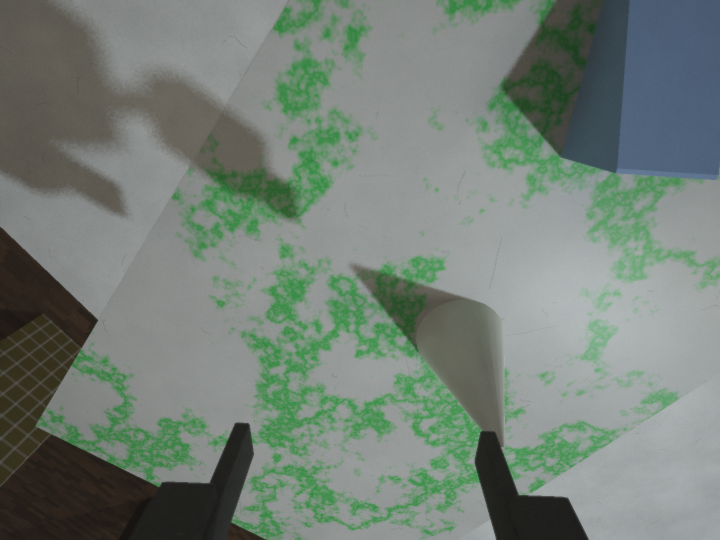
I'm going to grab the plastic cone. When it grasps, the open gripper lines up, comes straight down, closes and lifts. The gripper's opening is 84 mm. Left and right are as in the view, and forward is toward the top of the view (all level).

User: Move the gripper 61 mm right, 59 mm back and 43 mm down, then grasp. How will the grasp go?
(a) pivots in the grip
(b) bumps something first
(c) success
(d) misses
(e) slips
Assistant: d
